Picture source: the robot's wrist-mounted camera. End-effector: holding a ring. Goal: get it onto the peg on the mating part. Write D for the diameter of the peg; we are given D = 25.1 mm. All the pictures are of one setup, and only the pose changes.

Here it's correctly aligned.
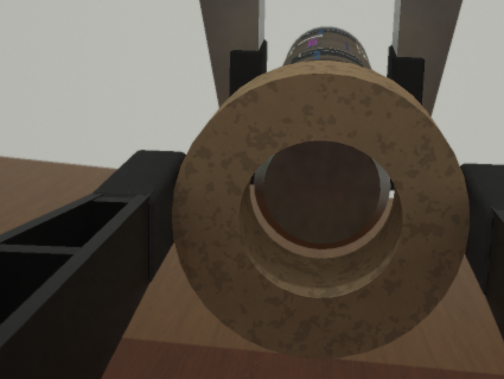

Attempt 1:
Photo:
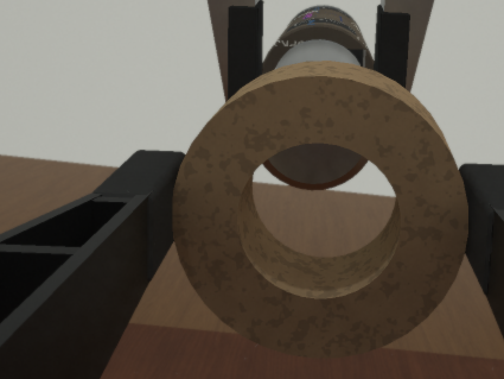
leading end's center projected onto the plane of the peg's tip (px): (324, 170)

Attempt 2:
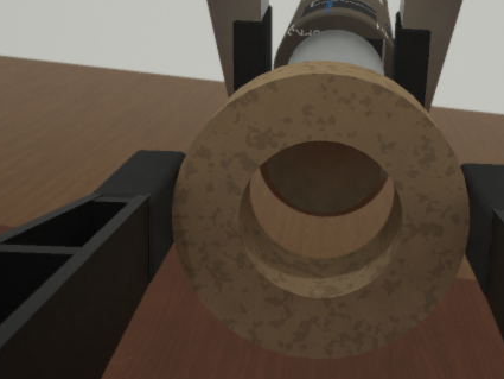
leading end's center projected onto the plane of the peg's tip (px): (323, 180)

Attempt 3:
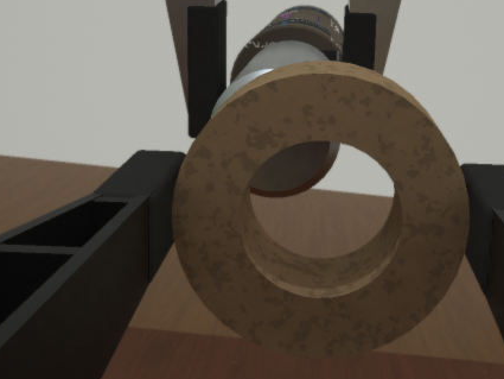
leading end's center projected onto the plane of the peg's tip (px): (322, 179)

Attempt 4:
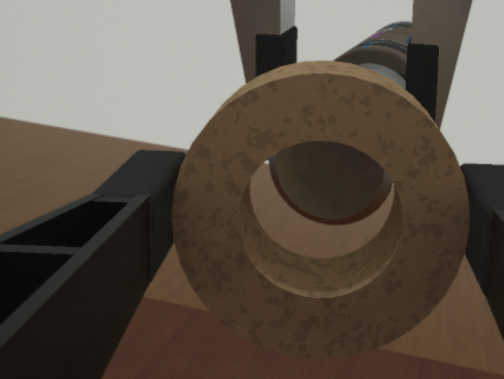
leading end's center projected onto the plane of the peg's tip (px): (330, 177)

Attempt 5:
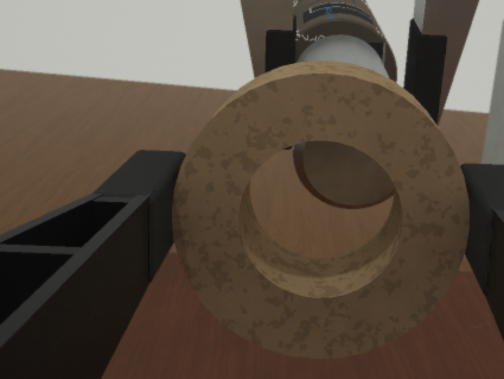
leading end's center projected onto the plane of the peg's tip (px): (319, 158)

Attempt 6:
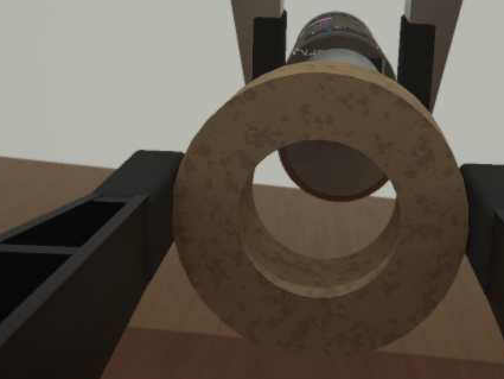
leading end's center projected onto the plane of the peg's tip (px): (324, 172)
